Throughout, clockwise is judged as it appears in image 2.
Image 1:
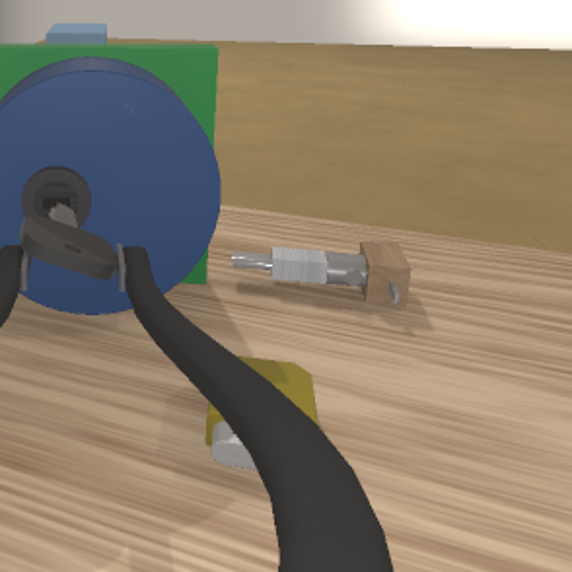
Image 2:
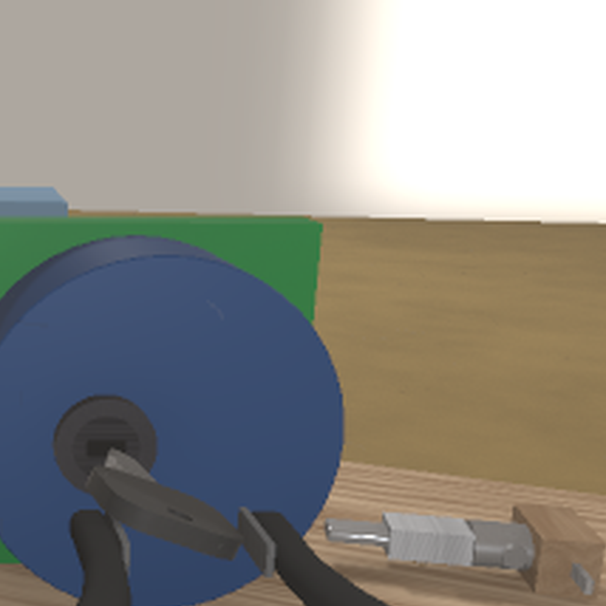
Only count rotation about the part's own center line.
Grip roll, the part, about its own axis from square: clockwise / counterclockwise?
Clockwise

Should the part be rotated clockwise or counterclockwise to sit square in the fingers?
Counterclockwise

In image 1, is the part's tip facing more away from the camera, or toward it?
Away
